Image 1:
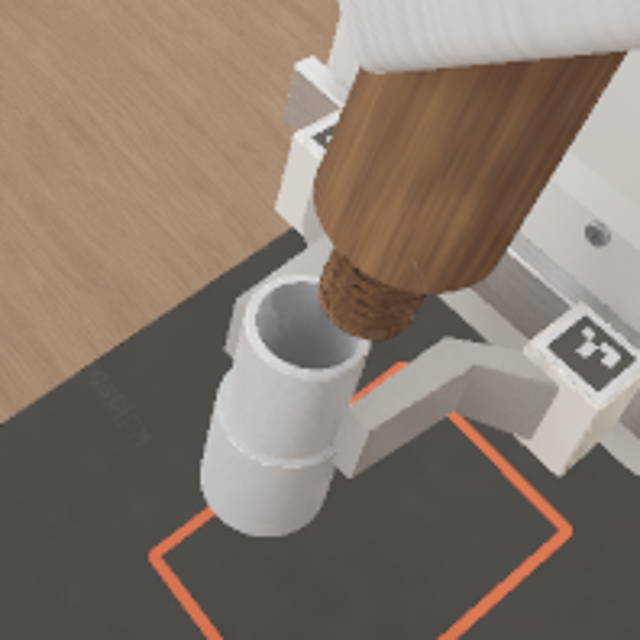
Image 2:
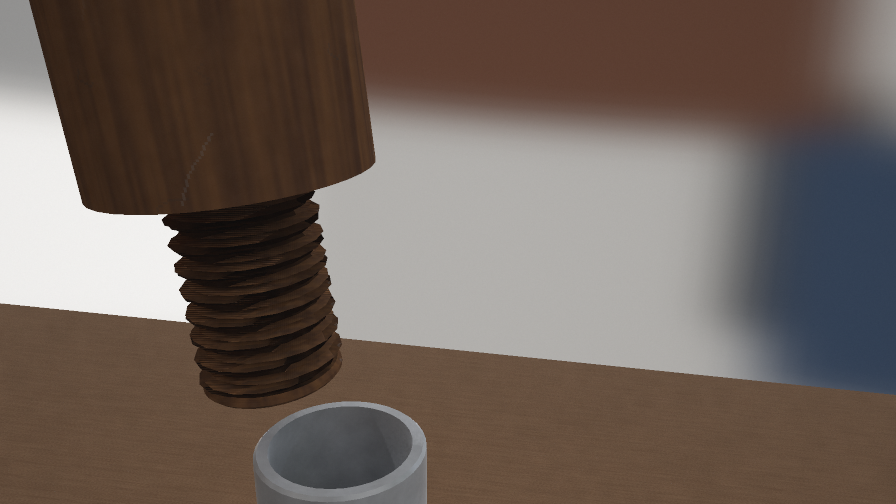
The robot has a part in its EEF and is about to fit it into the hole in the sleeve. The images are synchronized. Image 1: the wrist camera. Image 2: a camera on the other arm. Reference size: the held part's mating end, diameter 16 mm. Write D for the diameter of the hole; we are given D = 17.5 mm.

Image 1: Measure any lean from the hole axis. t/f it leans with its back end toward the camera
true
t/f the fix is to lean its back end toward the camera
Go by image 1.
false
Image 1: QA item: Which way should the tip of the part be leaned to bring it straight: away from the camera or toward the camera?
The tip should be leaned 2° toward the camera.
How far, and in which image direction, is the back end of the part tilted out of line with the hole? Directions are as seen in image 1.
5° to the right
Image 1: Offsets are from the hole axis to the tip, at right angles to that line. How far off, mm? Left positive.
-7.2 mm
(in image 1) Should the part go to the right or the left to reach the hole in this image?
The left
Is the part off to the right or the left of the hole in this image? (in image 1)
The right
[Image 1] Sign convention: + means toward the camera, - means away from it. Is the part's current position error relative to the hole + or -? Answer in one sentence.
The error is +.
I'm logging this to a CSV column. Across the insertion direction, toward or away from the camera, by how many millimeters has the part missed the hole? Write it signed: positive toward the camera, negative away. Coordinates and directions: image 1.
0.8
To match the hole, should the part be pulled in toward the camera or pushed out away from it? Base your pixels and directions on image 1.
Pushed out
